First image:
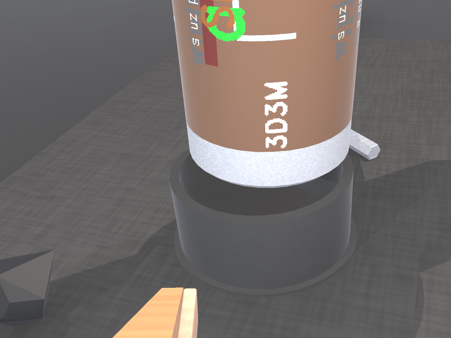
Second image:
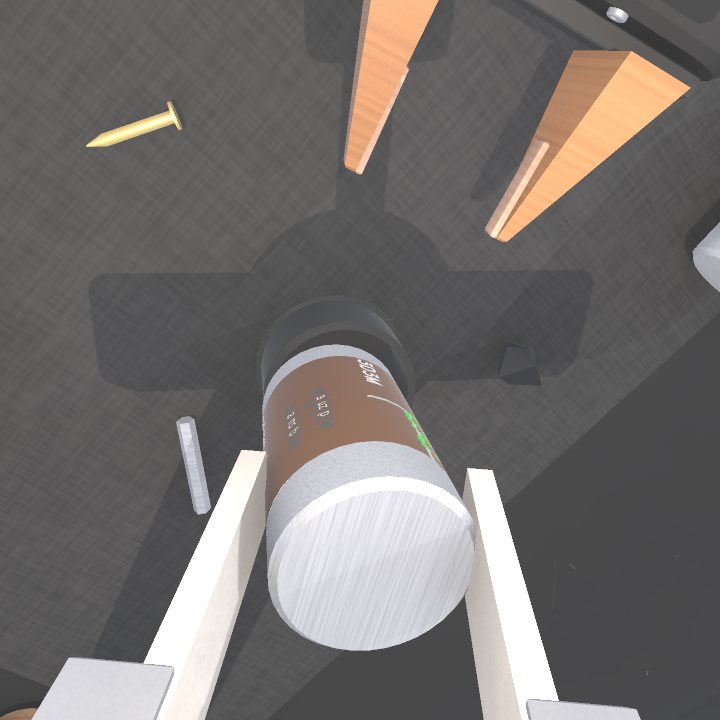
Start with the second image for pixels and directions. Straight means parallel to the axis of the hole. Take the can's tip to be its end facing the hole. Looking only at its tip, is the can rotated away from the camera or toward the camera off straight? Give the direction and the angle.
Away from the camera, 2°
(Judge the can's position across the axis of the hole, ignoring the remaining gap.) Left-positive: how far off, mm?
4.9 mm
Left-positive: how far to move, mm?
-4.9 mm
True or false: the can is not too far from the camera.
False
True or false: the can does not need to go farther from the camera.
True
